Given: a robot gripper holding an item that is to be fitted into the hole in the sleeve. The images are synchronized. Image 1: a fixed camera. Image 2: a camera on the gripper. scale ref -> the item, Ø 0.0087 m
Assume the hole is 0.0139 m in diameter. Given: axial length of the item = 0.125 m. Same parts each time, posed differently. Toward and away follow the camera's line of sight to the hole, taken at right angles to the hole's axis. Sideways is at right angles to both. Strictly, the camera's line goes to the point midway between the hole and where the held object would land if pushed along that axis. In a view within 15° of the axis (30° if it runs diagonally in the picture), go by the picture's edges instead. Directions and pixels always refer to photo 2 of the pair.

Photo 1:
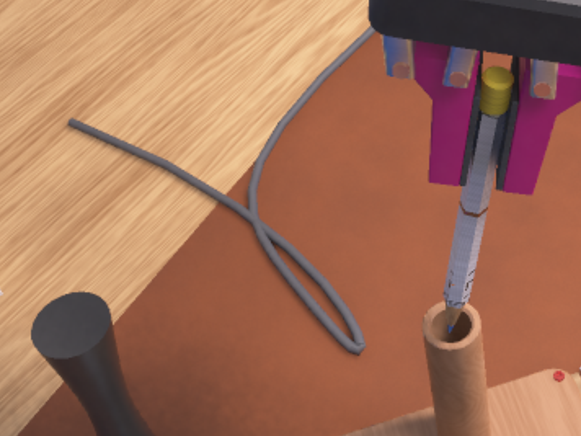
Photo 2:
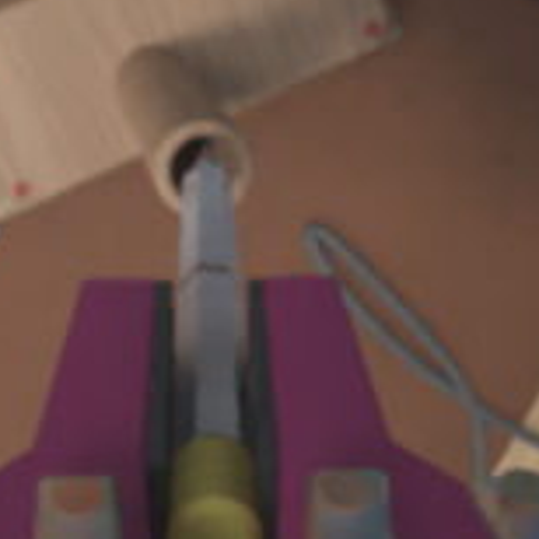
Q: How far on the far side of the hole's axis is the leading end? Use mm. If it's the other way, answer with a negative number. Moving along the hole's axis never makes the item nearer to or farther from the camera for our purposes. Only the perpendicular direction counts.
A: -5

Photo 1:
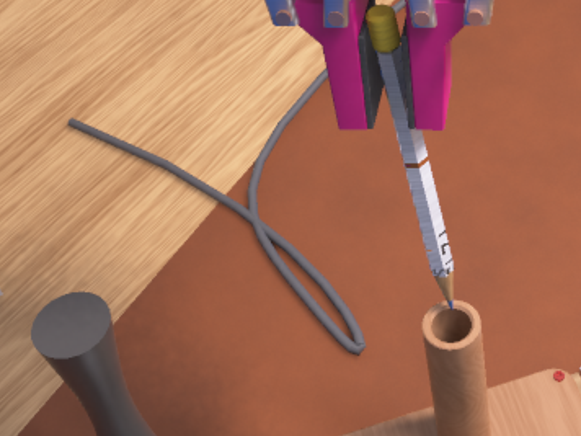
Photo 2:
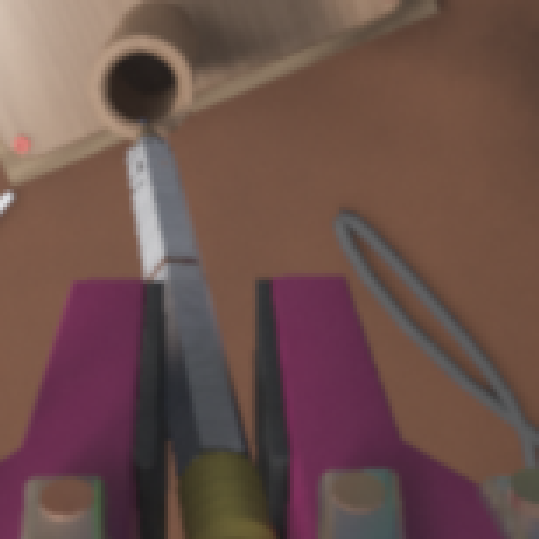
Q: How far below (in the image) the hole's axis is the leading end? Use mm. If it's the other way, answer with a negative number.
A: +6

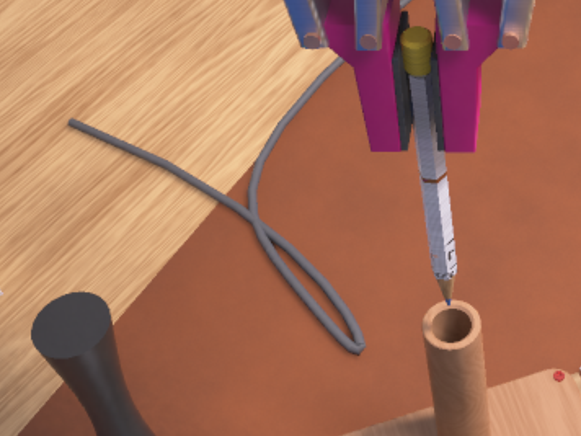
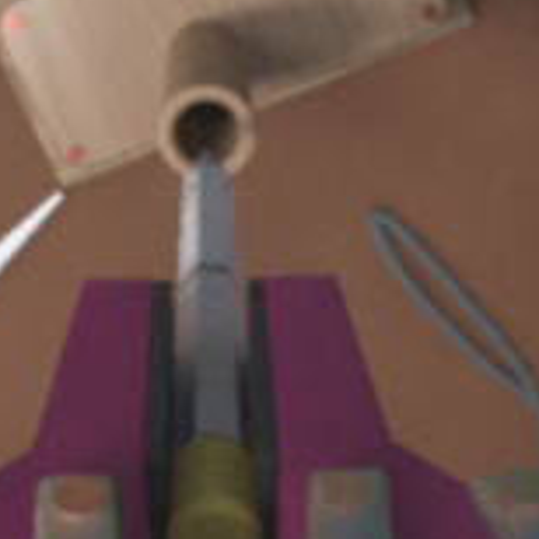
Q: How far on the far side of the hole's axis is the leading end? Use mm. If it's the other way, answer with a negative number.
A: 0

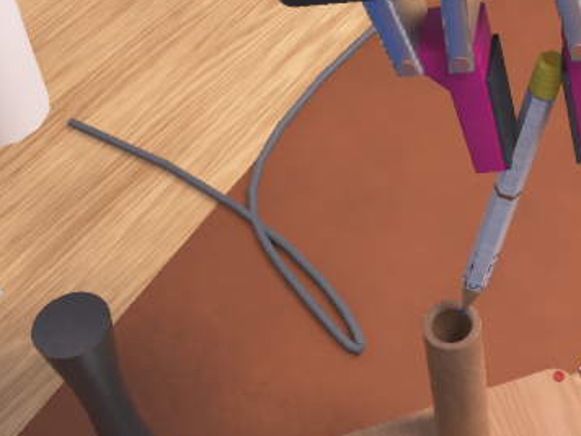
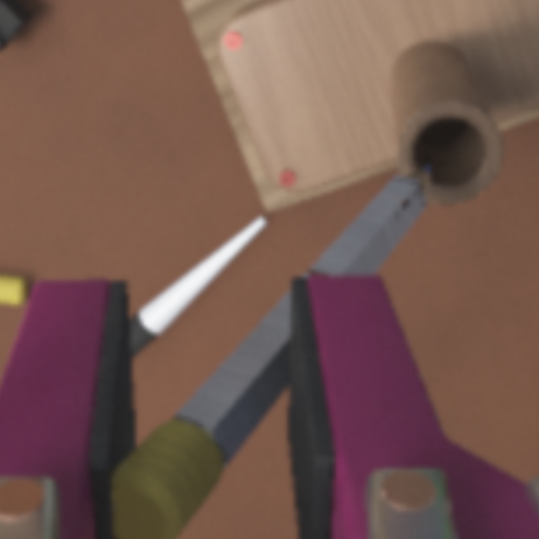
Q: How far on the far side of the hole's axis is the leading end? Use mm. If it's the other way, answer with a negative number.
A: +1

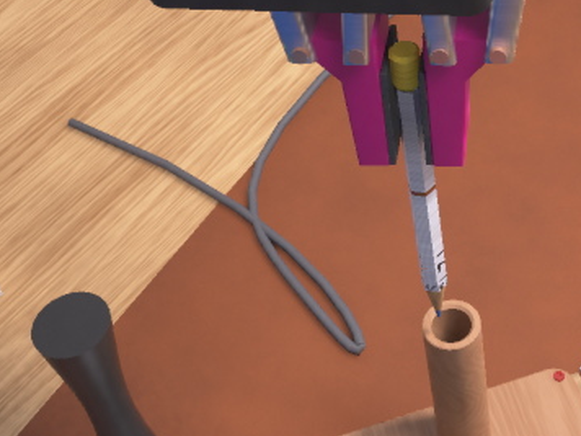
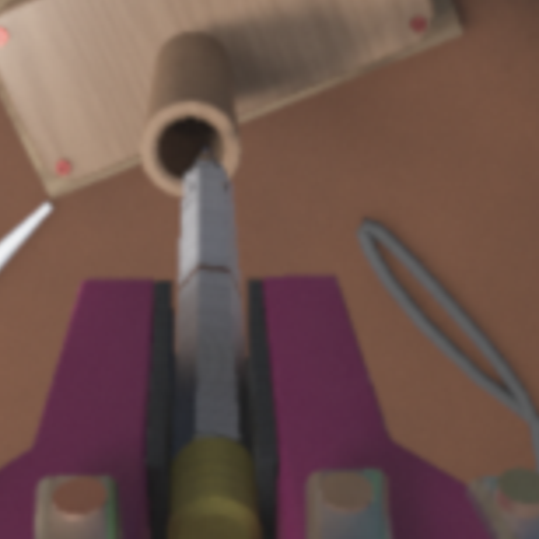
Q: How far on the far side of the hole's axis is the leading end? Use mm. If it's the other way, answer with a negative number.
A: -3

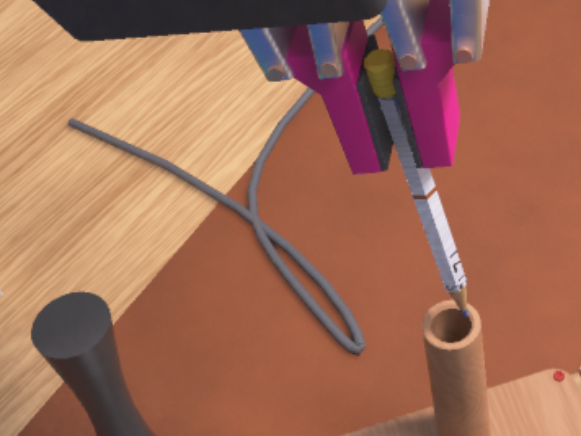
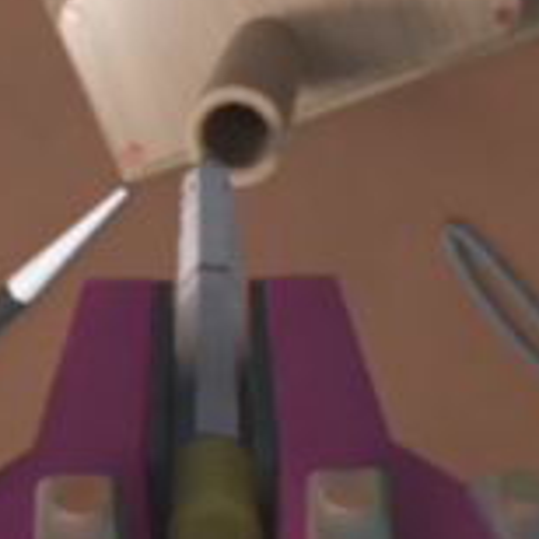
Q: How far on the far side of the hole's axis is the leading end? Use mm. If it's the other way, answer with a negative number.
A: +4
